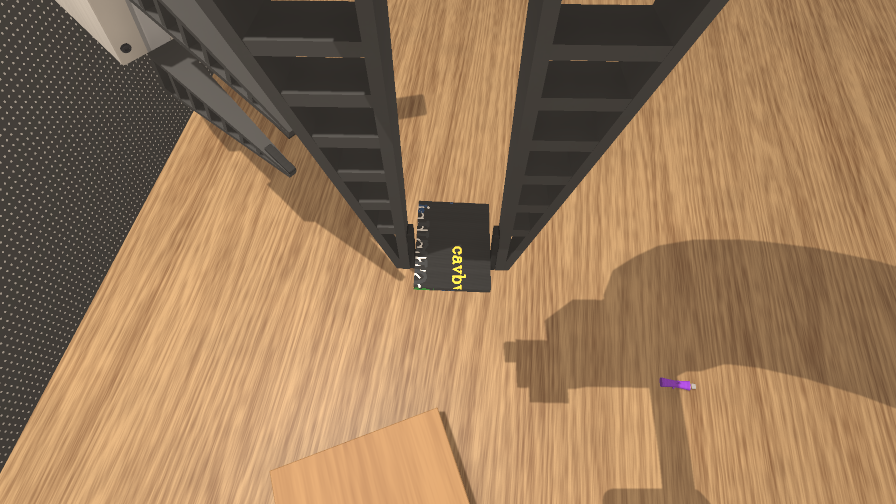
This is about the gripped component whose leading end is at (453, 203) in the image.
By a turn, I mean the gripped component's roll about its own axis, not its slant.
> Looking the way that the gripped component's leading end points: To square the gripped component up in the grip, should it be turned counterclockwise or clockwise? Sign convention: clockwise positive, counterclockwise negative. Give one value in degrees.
-3
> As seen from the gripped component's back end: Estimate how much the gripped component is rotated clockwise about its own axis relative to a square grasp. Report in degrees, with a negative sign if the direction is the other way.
3
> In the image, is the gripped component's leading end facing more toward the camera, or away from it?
Away
